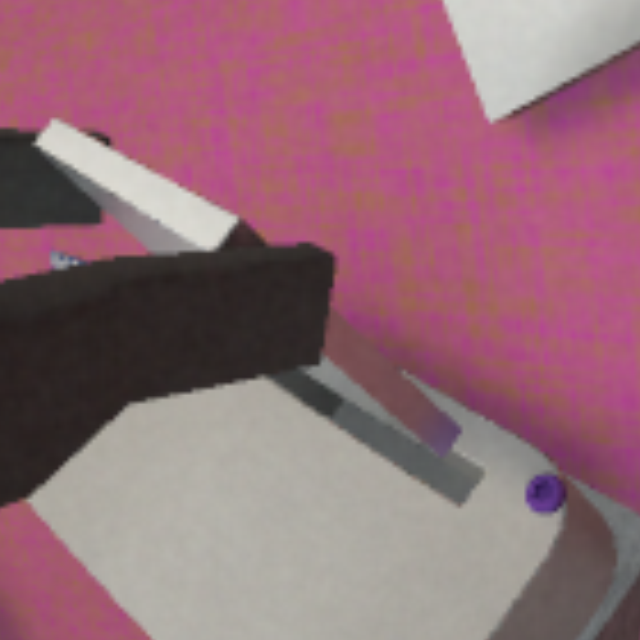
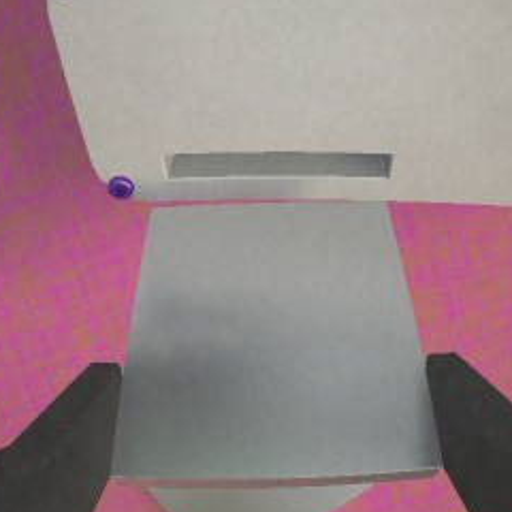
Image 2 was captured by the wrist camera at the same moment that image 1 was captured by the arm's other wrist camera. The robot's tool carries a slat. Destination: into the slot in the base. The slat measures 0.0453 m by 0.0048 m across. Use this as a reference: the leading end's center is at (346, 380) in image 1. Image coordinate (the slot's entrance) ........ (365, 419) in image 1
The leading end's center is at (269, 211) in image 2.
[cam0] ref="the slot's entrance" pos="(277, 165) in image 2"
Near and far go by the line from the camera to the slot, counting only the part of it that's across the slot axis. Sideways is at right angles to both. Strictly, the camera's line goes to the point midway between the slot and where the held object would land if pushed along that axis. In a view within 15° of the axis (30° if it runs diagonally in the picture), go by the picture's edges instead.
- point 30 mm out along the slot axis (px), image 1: (264, 327)
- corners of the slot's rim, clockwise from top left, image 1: (286, 345), (486, 469), (461, 505), (264, 374)
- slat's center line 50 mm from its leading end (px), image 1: (134, 188)
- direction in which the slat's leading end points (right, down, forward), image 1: [0.44, 0.60, 0.67]
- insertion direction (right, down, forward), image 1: [0.41, 0.60, 0.69]
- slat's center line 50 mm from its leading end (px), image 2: (276, 465)
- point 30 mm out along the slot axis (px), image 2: (277, 280)
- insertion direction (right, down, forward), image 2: [0.01, -0.81, 0.58]
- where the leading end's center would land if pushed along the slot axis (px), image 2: (269, 174)
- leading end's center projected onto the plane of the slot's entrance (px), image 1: (381, 412)
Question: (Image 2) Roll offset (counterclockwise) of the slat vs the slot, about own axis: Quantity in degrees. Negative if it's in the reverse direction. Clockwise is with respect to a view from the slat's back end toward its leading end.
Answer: 0
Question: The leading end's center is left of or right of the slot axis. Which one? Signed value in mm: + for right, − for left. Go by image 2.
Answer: -1.6
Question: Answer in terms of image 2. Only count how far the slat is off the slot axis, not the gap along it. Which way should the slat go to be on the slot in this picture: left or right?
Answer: right
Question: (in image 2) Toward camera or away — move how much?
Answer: 2.3 mm toward the camera.
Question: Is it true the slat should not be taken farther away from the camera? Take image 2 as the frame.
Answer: Yes
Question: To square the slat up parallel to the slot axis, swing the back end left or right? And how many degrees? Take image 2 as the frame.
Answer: left, 2°
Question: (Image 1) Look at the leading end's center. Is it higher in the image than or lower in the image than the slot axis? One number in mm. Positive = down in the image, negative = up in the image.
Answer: -2.4
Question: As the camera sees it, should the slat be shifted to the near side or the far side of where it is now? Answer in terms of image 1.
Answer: the far side
